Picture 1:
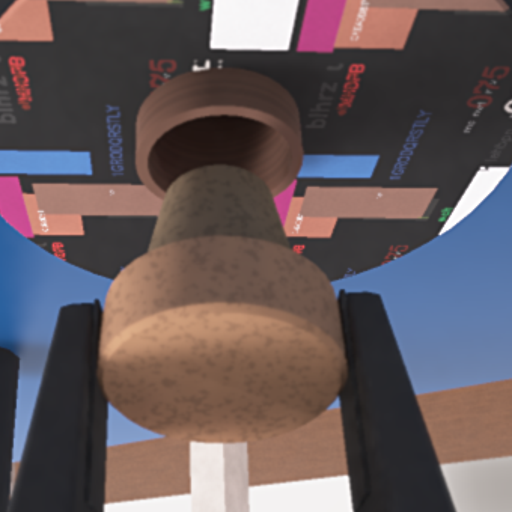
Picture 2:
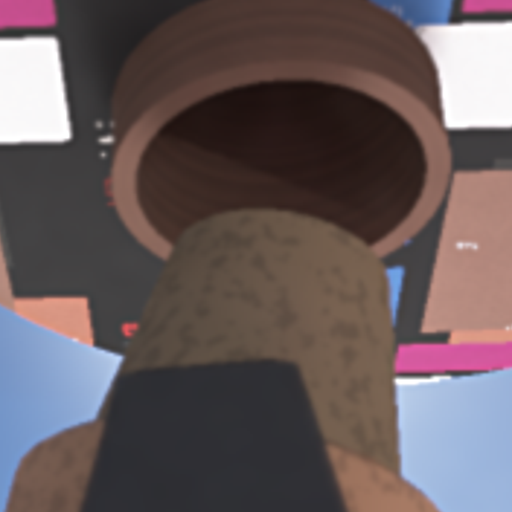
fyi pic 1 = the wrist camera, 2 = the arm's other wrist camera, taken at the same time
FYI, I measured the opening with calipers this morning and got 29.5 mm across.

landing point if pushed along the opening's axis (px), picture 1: x=216, y=162

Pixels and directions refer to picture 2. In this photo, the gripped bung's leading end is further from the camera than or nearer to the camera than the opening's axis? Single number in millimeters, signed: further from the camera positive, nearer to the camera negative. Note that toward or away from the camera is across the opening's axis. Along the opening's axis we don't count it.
+0.6
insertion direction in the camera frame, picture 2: [-0.02, -0.88, 0.47]
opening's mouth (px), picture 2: x=280, y=184

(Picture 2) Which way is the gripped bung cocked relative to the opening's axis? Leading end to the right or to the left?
right
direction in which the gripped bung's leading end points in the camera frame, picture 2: [0.18, -0.89, 0.42]
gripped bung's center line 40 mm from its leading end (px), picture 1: x=221, y=378
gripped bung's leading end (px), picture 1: x=218, y=208

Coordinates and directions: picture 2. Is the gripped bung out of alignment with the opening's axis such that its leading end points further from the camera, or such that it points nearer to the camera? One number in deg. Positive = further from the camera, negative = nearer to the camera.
-1

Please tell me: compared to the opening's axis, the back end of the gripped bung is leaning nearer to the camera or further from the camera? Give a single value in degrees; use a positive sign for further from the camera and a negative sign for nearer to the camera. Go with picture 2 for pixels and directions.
+1
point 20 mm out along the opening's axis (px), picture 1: x=223, y=247
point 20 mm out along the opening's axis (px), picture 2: x=291, y=348
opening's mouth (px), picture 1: x=219, y=164
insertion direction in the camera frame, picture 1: [-0.02, -0.88, 0.47]
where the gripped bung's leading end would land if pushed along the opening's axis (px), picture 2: x=273, y=188
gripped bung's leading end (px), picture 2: x=279, y=278
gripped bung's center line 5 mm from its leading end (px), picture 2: x=271, y=321
